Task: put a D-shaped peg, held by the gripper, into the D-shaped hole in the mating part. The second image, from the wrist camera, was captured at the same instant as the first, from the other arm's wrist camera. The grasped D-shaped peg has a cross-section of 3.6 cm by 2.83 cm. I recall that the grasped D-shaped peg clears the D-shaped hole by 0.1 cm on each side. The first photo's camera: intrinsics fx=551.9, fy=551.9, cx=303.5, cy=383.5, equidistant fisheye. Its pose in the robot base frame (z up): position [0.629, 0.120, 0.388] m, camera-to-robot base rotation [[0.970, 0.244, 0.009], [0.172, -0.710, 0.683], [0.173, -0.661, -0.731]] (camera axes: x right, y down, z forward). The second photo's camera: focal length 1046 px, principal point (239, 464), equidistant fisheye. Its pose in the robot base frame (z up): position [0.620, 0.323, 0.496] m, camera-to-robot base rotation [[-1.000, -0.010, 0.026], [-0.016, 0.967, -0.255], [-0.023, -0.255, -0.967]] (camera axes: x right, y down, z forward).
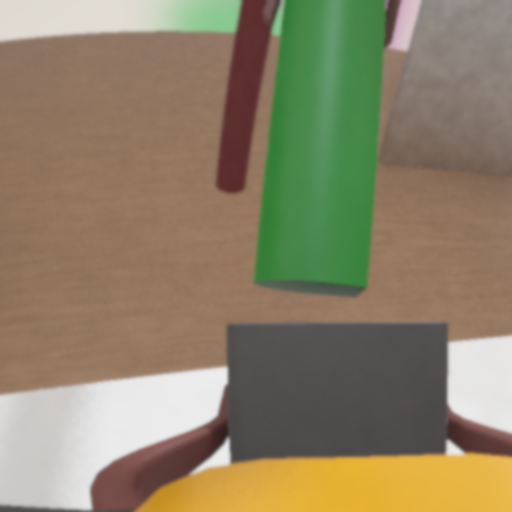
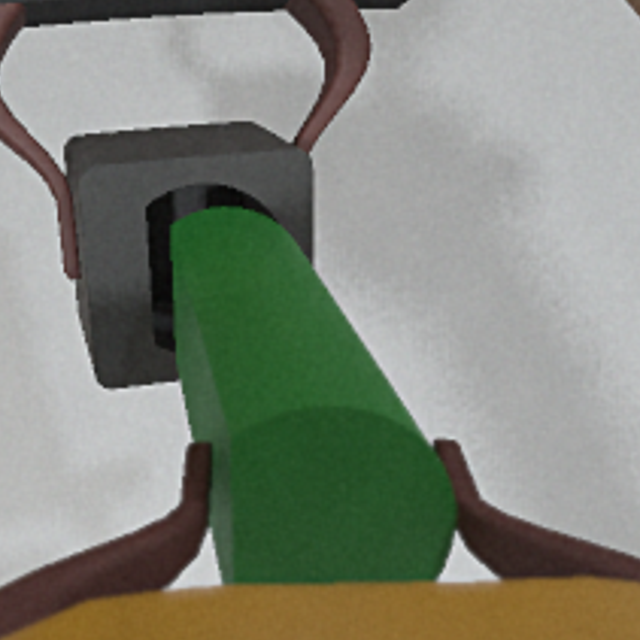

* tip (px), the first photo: (321, 289)
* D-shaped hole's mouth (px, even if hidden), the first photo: (332, 323)
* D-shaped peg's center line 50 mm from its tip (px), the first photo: (337, 112)
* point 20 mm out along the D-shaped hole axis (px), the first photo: (331, 246)
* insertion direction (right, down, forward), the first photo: [0.01, 1.00, 0.09]
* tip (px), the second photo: (223, 292)
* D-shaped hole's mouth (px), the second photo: (202, 271)
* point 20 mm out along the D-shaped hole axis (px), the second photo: (223, 299)
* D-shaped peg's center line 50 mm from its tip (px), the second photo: (259, 388)
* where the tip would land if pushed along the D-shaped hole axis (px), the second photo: (214, 279)
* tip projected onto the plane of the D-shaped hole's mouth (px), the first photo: (322, 323)
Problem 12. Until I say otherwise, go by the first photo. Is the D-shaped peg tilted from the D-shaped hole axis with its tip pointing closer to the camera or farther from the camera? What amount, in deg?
closer, 1 degree
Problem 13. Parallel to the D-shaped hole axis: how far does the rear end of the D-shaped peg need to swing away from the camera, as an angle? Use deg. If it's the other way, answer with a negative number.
-1
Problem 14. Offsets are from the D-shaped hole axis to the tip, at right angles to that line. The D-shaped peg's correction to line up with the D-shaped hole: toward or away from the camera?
Toward
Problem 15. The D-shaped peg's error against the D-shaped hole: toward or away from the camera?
Away
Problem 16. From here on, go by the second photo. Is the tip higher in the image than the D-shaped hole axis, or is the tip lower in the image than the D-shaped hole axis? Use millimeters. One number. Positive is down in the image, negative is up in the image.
2
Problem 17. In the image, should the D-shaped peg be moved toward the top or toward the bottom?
Top
